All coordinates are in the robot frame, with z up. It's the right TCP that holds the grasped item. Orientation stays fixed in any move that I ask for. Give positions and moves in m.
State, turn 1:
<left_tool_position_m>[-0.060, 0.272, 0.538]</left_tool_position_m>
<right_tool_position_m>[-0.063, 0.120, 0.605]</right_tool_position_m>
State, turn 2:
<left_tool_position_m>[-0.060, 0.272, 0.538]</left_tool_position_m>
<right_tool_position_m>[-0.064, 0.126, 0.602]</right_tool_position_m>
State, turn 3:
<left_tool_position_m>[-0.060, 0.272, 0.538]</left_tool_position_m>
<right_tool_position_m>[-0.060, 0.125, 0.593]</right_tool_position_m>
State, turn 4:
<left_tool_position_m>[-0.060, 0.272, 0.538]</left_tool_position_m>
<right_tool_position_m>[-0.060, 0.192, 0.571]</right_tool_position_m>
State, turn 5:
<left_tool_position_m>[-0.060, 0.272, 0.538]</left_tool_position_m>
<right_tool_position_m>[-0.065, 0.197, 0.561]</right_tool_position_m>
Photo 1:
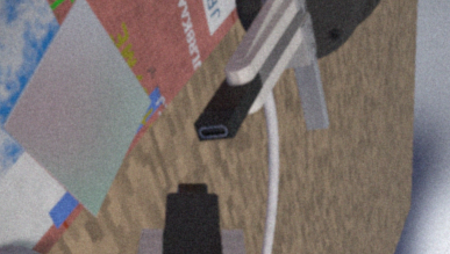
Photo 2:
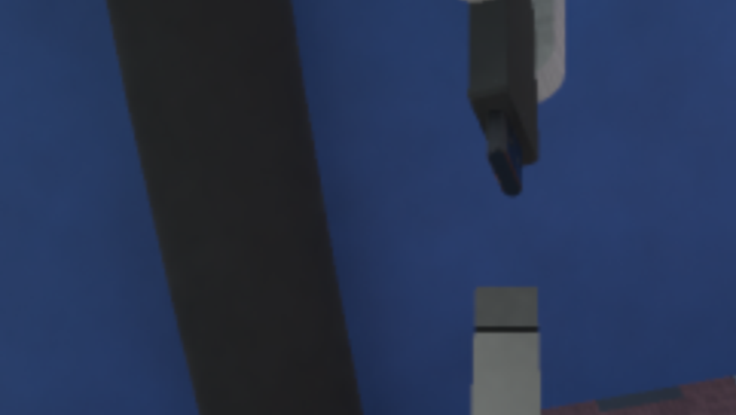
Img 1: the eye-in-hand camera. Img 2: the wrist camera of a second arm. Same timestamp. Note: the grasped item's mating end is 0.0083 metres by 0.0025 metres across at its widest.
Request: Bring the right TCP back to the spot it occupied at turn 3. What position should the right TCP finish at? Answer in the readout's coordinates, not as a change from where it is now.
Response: [-0.060, 0.125, 0.593]
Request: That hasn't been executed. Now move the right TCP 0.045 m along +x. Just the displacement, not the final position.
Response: [0.045, 0.000, 0.000]
